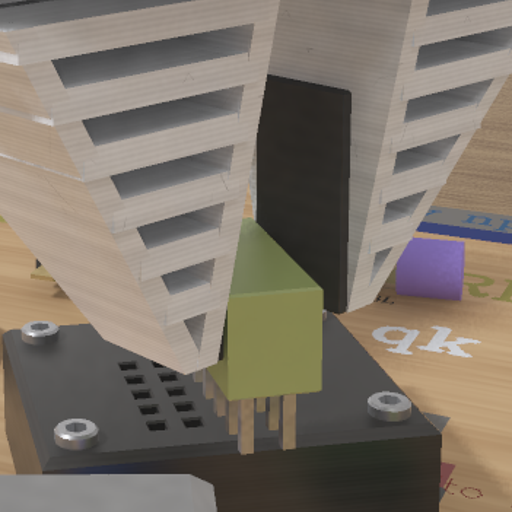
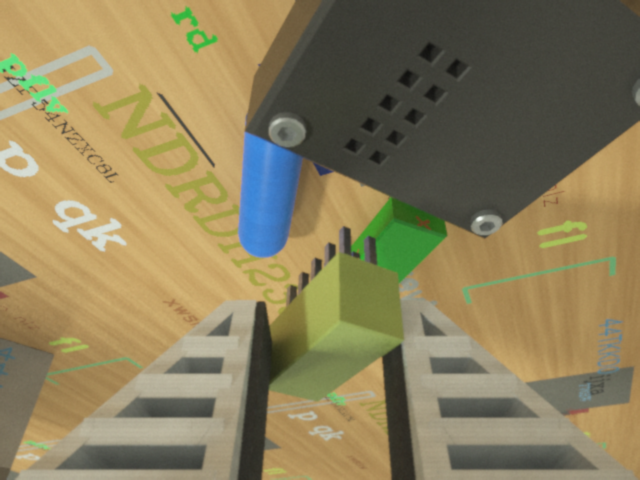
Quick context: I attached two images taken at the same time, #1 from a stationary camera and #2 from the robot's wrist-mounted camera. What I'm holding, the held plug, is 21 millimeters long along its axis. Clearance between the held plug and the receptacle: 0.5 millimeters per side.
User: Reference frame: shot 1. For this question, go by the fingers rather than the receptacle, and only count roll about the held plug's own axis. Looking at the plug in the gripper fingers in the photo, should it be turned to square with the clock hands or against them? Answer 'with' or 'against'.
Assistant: against

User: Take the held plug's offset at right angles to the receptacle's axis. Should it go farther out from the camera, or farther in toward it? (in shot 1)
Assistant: Farther out from the camera, 27 mm.

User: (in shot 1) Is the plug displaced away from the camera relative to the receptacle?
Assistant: No

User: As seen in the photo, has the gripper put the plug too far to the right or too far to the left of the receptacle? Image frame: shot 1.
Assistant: It has put it too far to the right.

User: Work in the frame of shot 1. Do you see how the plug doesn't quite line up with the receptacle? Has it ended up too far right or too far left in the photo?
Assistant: It's ended up too far right.
